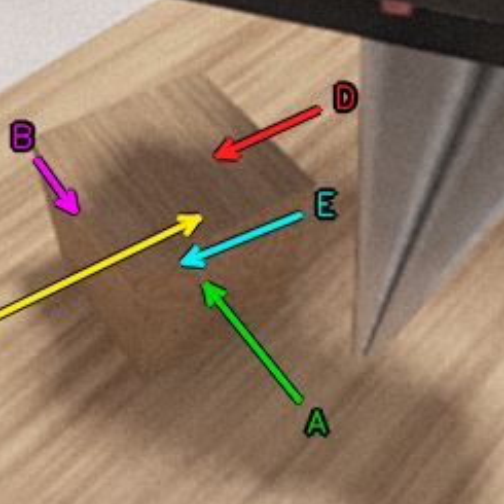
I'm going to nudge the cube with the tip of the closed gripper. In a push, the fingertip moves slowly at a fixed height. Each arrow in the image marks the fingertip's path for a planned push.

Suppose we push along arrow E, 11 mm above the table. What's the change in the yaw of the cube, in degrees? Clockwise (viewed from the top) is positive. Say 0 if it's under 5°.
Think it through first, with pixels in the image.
The push goes from (299, 215) to (184, 262).
In the image, it goes mostly left.
The center of mass is at (170, 230). Projected to the push's height, it's at (171, 267).
The push's line passes through the center of mass.
Pushing left, through the center of mass, slides it with almost no turn.
Answer: 0
